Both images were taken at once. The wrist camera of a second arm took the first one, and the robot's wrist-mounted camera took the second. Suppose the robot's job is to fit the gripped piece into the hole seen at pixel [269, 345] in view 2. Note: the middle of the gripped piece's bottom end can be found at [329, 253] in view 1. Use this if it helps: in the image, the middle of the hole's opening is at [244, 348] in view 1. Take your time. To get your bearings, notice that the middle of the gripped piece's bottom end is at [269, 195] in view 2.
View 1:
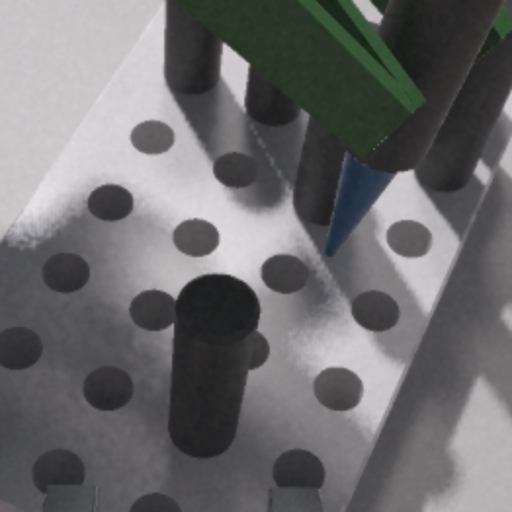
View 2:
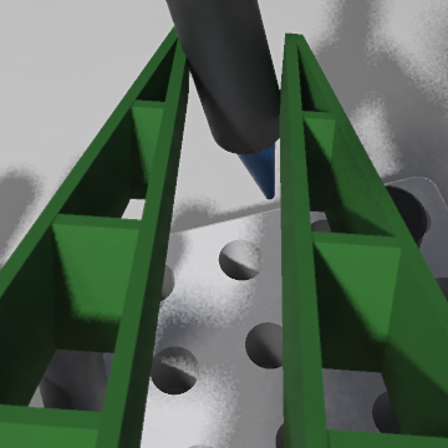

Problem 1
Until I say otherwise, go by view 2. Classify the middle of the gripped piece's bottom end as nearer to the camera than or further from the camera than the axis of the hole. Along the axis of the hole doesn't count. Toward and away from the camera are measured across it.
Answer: further

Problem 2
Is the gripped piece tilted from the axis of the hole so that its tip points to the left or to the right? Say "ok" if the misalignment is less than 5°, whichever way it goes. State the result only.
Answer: right
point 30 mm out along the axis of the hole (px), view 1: [261, 262]
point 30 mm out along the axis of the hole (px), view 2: [279, 278]
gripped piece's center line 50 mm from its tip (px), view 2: [217, 18]
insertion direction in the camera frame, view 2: [-0.02, 0.69, 0.72]
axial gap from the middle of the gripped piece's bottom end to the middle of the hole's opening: 41.1 mm
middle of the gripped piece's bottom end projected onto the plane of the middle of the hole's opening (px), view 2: [257, 295]
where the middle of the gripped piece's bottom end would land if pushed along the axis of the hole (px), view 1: [293, 374]

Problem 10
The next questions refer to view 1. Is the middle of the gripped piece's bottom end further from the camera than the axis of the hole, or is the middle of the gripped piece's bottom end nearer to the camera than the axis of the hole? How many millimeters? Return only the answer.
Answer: nearer, 3.4 mm

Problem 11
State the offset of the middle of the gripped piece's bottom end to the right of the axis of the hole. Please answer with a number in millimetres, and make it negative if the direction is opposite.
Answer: 11.0

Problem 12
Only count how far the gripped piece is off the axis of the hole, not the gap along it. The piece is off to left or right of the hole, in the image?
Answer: Right
